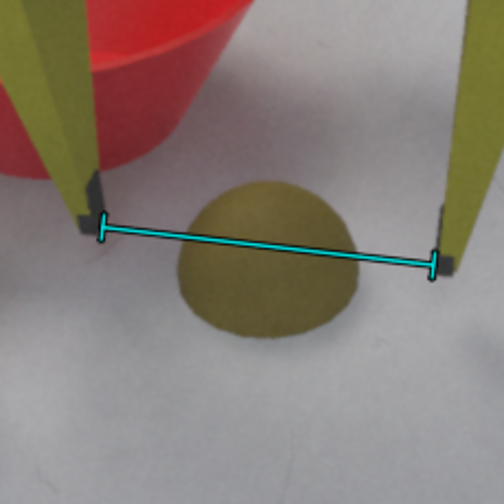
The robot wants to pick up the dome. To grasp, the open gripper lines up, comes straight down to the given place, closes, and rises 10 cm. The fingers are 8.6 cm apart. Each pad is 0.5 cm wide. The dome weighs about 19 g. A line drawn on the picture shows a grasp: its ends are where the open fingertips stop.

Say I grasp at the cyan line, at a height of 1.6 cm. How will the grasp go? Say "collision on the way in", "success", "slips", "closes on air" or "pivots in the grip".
slips
